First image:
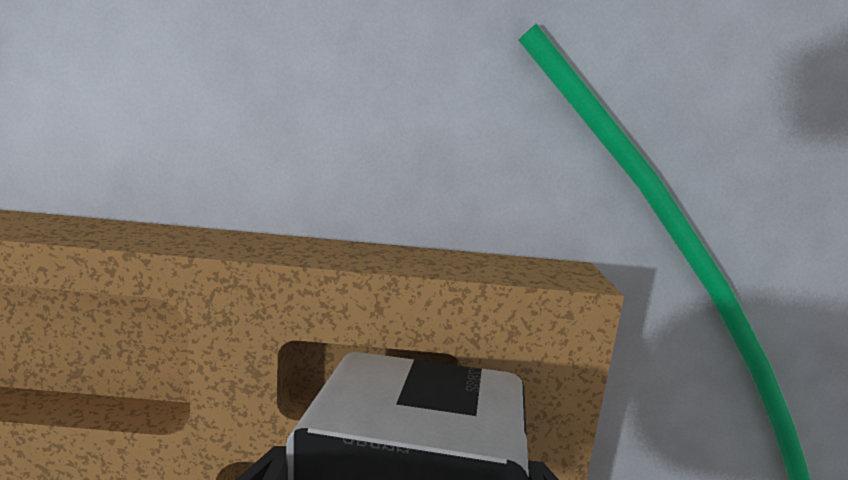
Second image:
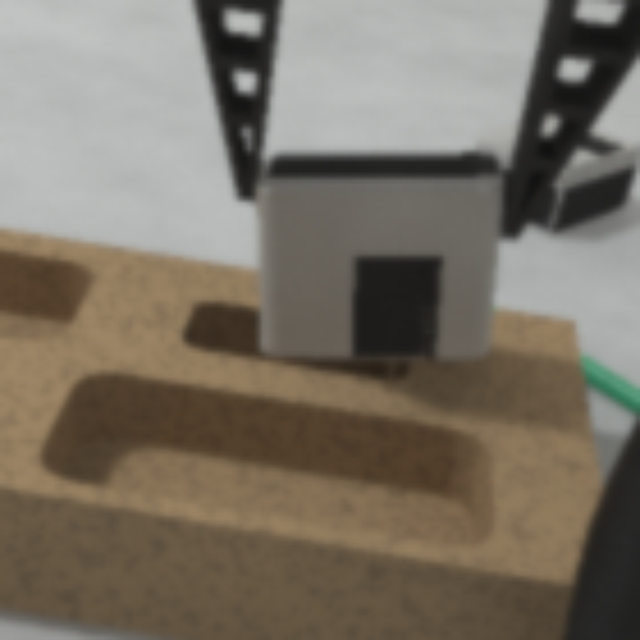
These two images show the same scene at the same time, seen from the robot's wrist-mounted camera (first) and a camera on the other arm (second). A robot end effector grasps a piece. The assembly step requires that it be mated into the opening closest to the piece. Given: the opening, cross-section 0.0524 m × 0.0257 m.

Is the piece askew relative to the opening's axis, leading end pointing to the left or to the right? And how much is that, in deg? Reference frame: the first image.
9 degrees right
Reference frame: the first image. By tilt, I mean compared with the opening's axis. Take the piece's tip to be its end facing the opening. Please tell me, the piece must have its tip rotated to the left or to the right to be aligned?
To the left.
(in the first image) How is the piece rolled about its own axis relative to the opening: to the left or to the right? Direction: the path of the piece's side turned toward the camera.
Left
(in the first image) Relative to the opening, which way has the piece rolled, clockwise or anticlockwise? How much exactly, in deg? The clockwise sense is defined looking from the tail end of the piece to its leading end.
2 degrees anticlockwise
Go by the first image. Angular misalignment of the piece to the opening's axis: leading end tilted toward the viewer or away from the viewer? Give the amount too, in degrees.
1 degree away
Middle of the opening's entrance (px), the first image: (368, 387)
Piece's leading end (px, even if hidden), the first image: (428, 400)
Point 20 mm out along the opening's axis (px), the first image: (359, 430)
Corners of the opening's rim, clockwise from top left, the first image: (277, 338), (464, 355), (454, 433), (276, 418)
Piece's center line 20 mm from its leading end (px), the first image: (416, 444)
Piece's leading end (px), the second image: (374, 335)
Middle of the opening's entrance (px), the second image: (297, 339)
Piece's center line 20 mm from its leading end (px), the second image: (377, 251)
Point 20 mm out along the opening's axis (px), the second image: (310, 258)
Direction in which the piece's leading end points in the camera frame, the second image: [0.04, 0.80, 0.60]
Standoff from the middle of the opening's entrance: 4.1 mm
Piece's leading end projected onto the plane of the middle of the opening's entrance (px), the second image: (371, 351)
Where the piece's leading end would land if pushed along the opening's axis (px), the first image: (428, 392)
